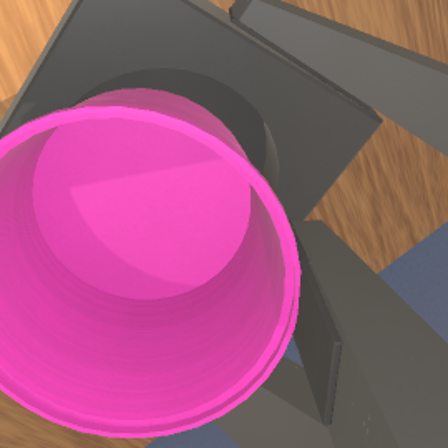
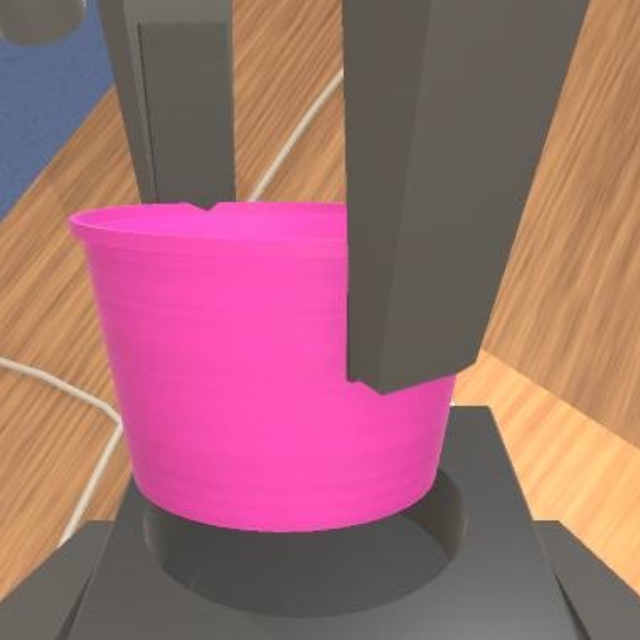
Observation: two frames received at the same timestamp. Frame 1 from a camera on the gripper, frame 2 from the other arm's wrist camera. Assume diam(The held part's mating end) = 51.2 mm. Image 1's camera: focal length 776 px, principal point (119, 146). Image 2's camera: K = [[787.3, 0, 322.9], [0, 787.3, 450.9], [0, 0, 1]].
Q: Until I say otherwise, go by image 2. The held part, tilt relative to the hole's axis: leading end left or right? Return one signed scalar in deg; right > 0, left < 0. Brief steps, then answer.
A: Leading end at (286, 463)
30 mm back along its center line: (285, 288)
If it were straight, that would be at (281, 297)
The difference has a component of 4.4 px right
At about 6.43 px/mm, that's 4.4 / 6.43 = 0.7 mm
Its tail end leans asin(0.7 / 30) = 1° that way, so its leading end points left
So: -1
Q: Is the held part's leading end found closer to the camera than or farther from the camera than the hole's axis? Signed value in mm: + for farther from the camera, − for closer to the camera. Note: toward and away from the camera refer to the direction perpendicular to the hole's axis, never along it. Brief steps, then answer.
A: Image 2: leading end at (286, 463), hole at (306, 506)
Image 1: leading end at (140, 199), hole at (160, 182)
Let g be the gap along the axis, d the offset away from image 2's camera, and s the offset to the right in image 2
s ≈ -3.3 mm
In image 2 it looks 7.3 mm out along the axis: 0.82 g + 0.58 d + 0.01 s = 7.3
In image 1 it looks 3.2 mm out along the axis: 0.44 g - 0.53 d - 0.72 s = 3.2
Solving: g = 6.3 mm, d = 3.7 mm
So: 3.7
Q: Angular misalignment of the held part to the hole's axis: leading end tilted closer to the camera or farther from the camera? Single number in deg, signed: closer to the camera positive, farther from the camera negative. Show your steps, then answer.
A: If it were straight, the held part would be seen about 58° from end-on
It's seen about 68° from end-on
Its tail end leans 68 - 58 = 10° farther from the camera, so its leading end points closer to the camera
So: 10
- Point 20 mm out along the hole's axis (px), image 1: (165, 224)
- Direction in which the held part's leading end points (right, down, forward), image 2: [-0.02, 0.93, 0.36]
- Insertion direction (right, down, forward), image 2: [0.00, 0.85, 0.52]
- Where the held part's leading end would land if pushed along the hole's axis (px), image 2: (286, 494)
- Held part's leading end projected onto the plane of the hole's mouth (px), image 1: (139, 186)
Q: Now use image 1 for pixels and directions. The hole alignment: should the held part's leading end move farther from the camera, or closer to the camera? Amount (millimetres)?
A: Closer, 0.6 mm
